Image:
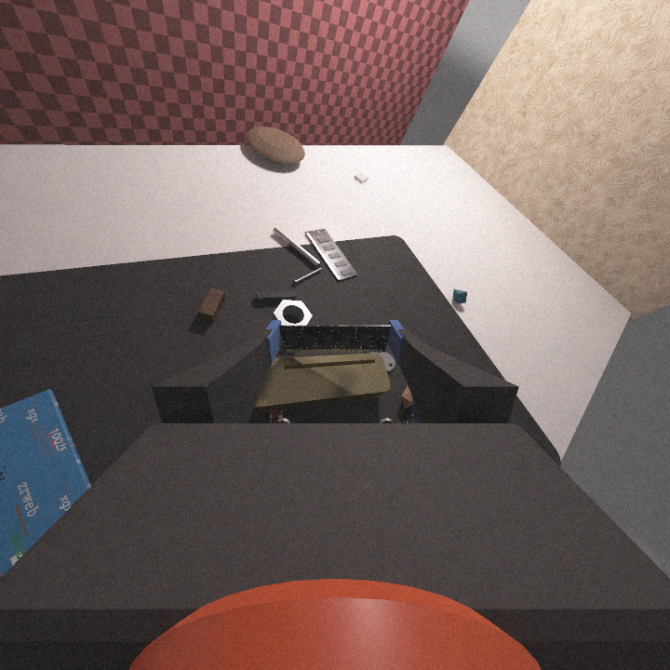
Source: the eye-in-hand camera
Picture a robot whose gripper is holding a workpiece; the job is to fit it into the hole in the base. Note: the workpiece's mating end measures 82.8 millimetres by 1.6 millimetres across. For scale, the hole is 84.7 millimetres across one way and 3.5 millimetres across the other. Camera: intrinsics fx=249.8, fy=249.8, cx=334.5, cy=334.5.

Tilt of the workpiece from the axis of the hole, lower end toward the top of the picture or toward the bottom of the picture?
Down
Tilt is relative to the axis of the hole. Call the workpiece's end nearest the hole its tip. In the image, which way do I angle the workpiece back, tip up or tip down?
Tip up
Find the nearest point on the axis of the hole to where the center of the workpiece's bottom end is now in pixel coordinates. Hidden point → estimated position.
(337, 357)
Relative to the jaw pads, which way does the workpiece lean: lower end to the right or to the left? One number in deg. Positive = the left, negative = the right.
0.0
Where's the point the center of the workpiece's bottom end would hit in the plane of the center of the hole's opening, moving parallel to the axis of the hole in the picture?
(330, 358)
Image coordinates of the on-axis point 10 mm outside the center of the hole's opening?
(336, 359)
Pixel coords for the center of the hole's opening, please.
(332, 364)
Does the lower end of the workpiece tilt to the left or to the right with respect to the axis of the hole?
Right
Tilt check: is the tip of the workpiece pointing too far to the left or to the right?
right
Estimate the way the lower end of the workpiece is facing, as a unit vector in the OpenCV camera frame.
[0.00, 0.66, 0.75]
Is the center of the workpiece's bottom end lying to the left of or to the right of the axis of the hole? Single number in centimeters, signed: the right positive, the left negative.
-0.26
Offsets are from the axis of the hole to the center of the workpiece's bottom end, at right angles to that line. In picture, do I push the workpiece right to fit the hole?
Yes
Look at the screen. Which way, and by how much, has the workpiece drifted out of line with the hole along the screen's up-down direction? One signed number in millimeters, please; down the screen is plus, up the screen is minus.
-5.2 mm
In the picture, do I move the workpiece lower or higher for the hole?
Move it lower in the picture.
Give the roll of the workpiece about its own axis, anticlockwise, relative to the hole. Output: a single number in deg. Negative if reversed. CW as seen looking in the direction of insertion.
-13.4
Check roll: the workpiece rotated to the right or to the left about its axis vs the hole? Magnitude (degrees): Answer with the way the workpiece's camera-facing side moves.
13.4° left
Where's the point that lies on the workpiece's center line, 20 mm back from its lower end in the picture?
(334, 335)
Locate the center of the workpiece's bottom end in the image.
(334, 351)
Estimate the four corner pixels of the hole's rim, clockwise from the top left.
(284, 365), (374, 359), (375, 362), (284, 369)
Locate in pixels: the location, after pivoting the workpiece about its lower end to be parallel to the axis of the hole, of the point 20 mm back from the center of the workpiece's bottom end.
(343, 340)
